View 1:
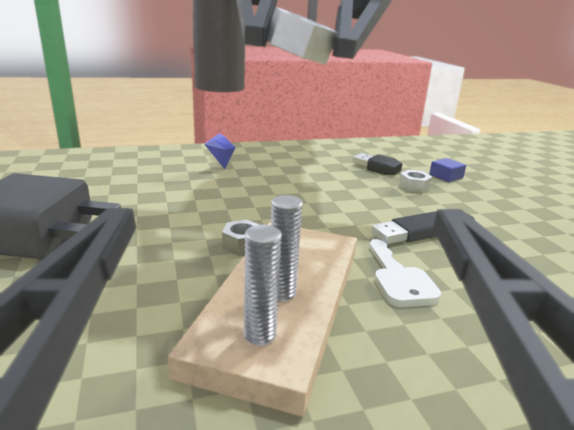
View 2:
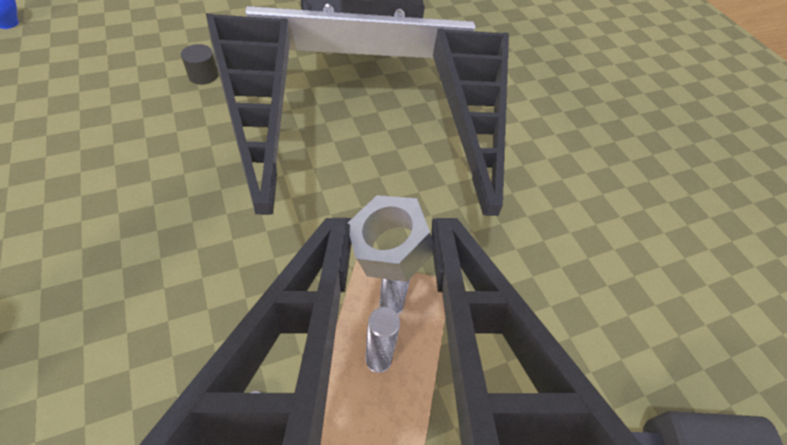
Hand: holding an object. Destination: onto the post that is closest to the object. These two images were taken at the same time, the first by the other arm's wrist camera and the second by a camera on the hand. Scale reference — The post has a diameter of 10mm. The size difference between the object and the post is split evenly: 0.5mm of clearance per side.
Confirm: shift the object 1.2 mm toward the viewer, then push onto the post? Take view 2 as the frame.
Not yet. That move goes the wrong way. Tilt the object's tail end 17° to the right and 3° away from the viewer, pivoting on its bottom. Shift the object 1.2 mm away from the viewer. Then slide it straight on.
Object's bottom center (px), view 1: (295, 51)
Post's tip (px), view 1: (287, 200)
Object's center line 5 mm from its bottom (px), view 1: (302, 33)
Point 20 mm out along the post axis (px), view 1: (290, 138)
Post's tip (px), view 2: (384, 321)
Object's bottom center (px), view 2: (396, 248)
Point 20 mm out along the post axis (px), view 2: (388, 291)
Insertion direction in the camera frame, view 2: [-0.08, 0.57, 0.82]
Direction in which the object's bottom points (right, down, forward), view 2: [0.22, 0.55, 0.81]
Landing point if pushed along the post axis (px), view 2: (384, 324)
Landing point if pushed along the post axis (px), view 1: (287, 199)
